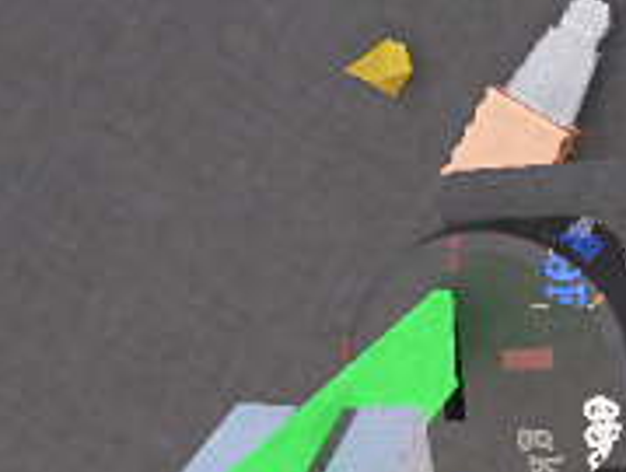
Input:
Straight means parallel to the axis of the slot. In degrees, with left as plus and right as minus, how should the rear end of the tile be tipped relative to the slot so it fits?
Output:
+2°
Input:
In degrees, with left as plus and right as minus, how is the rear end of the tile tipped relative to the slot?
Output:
-2°
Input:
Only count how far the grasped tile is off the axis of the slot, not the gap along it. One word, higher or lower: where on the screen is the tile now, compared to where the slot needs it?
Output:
higher
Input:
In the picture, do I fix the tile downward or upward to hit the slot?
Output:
Fix it downward in the picture.
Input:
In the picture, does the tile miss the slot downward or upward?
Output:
It misses upward in the picture.
